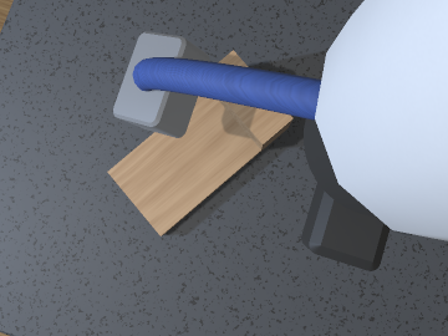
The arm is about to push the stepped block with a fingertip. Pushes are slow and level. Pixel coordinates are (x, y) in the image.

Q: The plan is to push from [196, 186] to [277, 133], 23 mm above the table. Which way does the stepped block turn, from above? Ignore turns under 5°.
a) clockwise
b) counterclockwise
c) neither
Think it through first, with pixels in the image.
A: In the image, it goes mostly right.
The center of mass is at [219, 130].
The push's line passes below the center of mass.
Pushing right, below the center of mass, turns it counterclockwise.
Answer: b
